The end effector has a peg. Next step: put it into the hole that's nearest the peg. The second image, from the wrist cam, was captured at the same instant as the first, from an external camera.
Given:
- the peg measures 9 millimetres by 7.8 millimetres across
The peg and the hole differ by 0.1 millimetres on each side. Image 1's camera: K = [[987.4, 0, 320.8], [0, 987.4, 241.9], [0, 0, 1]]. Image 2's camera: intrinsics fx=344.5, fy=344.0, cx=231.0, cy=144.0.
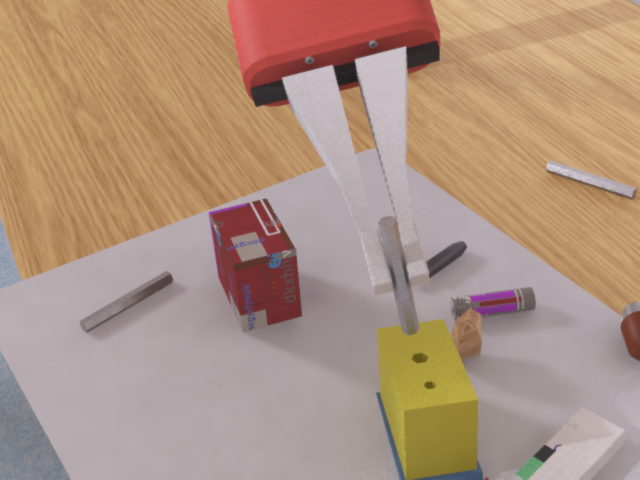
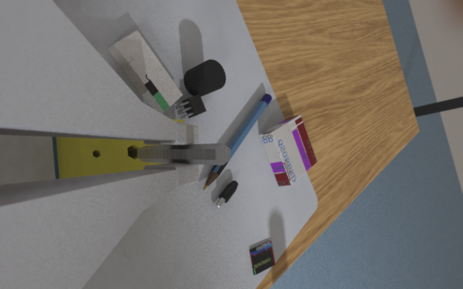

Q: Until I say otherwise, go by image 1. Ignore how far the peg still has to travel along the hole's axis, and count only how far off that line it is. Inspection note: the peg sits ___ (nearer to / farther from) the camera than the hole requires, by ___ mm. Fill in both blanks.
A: Farther from, 1.7 mm

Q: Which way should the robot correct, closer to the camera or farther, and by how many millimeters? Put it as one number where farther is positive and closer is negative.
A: -1.7 mm

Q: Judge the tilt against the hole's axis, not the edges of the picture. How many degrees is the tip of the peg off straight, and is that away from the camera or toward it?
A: 3°, away from the camera

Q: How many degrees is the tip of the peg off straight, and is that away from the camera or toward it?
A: 3°, away from the camera

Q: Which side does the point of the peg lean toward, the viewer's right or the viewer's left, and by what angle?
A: The viewer's right, 8°

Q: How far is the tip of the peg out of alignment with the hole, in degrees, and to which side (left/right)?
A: 8 degrees, right

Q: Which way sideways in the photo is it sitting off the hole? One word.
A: left

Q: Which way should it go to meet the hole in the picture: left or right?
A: Right
